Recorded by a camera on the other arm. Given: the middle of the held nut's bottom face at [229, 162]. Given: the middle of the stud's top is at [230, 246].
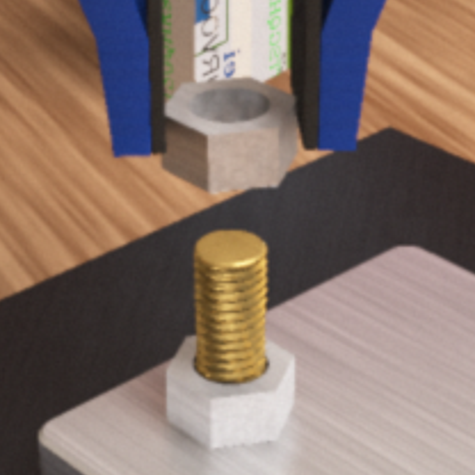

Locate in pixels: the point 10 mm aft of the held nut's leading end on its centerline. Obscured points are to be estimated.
[229, 106]
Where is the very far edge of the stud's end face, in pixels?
[230, 229]
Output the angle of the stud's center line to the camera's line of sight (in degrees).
60°
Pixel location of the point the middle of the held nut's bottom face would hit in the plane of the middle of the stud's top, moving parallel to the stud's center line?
[230, 246]
